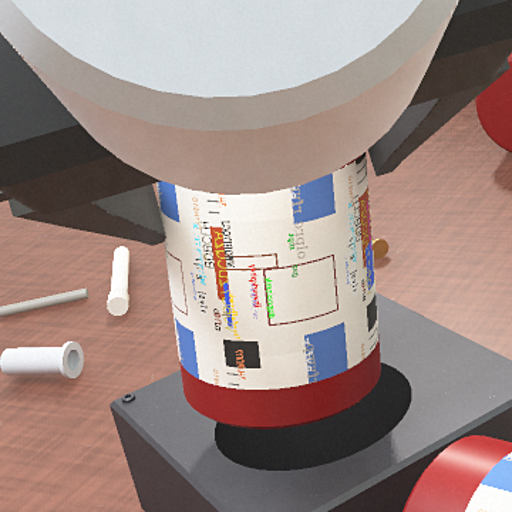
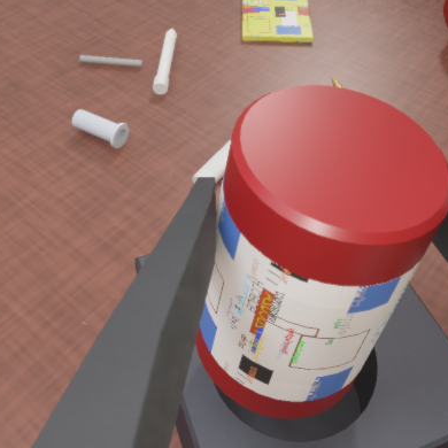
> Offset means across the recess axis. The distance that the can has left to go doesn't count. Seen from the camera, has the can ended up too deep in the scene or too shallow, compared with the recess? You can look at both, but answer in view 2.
Too shallow
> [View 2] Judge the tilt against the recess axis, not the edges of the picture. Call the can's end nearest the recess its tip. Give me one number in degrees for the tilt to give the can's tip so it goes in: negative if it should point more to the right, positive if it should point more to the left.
-7°
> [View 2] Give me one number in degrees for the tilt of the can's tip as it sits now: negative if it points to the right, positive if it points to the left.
+7°
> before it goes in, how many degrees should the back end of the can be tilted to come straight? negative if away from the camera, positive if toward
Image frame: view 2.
+2°
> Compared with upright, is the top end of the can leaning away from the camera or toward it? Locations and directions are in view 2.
away
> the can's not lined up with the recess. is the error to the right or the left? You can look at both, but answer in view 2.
to the left
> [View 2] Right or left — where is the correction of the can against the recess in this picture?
Right
